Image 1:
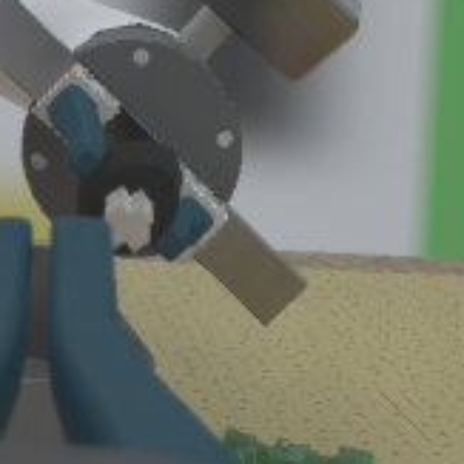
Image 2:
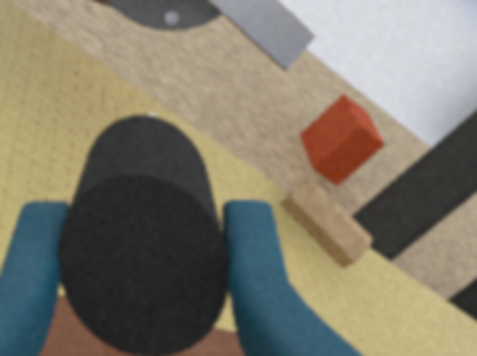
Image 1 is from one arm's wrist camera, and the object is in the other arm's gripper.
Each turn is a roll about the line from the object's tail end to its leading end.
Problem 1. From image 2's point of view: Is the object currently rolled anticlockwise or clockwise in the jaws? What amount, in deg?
10° anticlockwise
